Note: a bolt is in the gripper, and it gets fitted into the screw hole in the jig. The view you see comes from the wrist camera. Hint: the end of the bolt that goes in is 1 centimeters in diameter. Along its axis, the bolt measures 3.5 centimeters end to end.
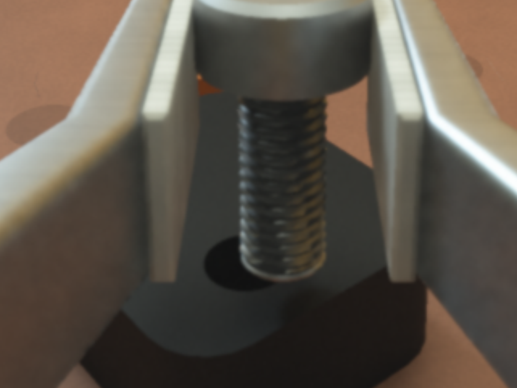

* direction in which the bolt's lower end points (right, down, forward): [0.00, 0.94, 0.34]
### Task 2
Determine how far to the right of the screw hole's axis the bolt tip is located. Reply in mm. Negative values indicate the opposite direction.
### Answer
4
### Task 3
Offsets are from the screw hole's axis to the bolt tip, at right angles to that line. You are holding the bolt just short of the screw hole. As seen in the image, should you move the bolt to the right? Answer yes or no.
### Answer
No
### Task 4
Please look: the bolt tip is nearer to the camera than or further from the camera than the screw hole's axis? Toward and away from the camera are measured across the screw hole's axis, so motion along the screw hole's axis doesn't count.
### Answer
nearer
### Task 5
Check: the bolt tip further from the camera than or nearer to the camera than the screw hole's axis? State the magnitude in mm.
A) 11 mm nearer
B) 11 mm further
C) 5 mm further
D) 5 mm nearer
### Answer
D
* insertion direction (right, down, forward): [0.02, 0.91, 0.42]
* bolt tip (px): (282, 258)
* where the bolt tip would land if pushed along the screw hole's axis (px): (283, 287)
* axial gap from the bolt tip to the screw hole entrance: 4 mm
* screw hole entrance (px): (247, 261)
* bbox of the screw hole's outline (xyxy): [203, 234, 290, 291]
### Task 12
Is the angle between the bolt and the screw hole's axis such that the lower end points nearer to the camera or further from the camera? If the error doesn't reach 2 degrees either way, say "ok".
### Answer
nearer
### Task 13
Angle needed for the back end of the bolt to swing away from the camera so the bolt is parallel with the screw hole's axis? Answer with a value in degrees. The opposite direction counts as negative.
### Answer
-5.1
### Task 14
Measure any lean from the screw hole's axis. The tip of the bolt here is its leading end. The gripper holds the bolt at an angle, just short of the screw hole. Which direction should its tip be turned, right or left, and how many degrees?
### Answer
Right, 1.5 degrees
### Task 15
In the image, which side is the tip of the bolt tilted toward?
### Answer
Left
